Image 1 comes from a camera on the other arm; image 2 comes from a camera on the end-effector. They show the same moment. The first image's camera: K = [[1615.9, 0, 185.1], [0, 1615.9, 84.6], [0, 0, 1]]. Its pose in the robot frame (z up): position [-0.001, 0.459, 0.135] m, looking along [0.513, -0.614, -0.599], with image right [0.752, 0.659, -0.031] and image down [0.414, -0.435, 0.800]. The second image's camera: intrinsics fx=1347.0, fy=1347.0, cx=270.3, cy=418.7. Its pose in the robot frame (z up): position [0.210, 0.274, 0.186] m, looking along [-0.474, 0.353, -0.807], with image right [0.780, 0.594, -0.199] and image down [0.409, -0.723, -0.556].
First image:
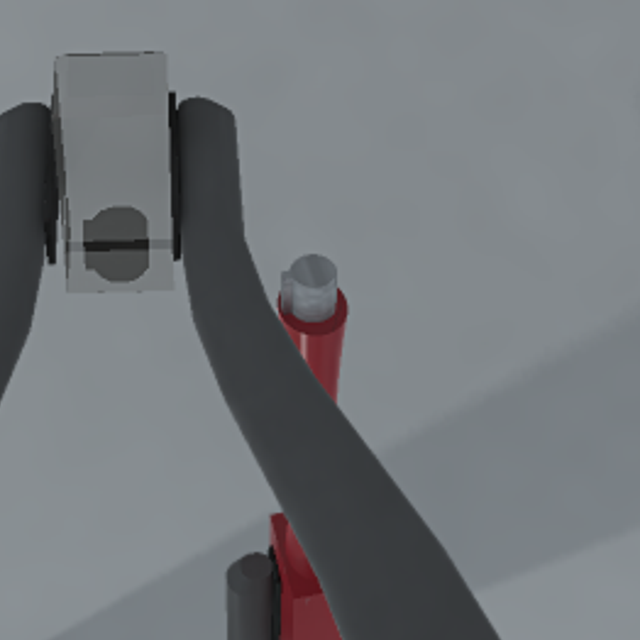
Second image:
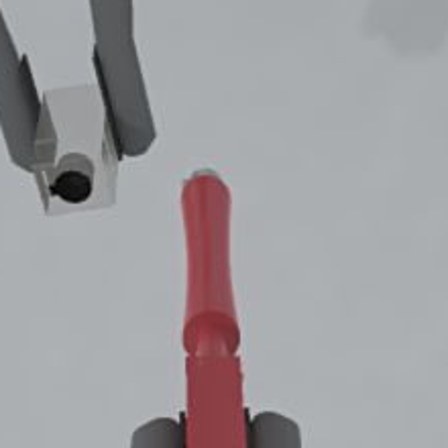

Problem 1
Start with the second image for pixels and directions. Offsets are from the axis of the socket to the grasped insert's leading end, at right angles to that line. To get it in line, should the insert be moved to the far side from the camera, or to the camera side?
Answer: To the far side from the camera, 4.2 mm.

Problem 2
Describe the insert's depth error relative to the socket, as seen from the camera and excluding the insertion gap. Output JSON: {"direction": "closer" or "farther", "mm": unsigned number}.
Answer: {"direction": "closer", "mm": 4.2}

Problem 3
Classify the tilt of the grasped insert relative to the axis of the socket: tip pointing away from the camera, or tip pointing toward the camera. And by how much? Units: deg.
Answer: away, 1°

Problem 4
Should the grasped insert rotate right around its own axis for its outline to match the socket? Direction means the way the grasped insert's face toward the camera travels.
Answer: no

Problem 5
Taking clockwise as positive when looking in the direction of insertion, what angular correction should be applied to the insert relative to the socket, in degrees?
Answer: -10°

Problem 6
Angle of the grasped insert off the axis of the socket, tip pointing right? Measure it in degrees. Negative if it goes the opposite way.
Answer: -1
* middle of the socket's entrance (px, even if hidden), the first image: (121, 262)
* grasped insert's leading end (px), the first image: (313, 270)
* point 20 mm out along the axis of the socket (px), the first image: (129, 393)
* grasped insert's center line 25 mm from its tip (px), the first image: (309, 429)
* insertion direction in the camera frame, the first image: [-0.02, -0.77, -0.64]
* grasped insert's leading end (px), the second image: (205, 182)
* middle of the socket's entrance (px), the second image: (73, 187)
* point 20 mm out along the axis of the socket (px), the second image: (63, 266)
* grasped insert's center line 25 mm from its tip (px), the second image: (209, 284)
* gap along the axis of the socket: 0.30 cm
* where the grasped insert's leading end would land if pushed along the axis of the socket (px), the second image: (205, 171)
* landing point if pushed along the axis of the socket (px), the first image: (314, 249)

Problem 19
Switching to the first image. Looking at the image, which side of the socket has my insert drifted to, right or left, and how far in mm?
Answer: Right, 19.1 mm

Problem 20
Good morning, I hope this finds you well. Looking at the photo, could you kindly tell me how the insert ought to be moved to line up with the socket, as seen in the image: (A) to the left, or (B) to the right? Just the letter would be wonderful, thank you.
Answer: A
